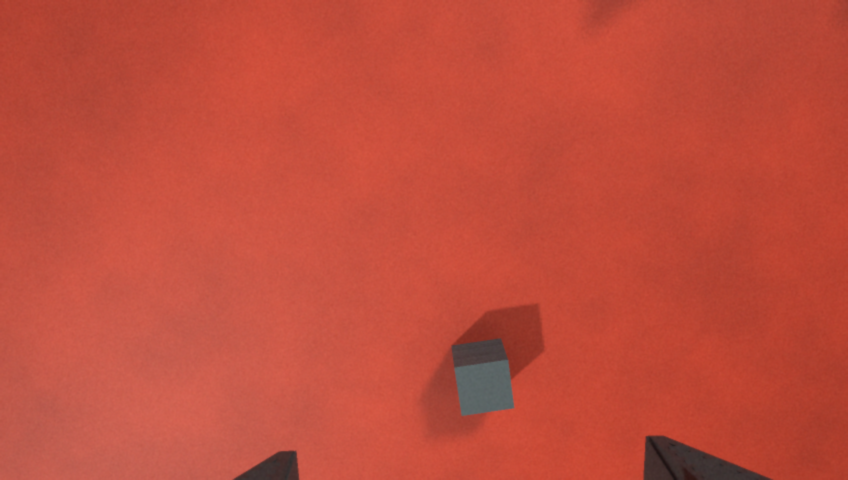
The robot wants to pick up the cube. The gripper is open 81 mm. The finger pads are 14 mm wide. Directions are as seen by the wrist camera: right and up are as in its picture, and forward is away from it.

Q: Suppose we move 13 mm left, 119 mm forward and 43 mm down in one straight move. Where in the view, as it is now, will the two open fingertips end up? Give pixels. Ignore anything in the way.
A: (324, 473) and (516, 465)

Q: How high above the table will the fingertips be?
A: 29 mm

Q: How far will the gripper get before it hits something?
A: All the way
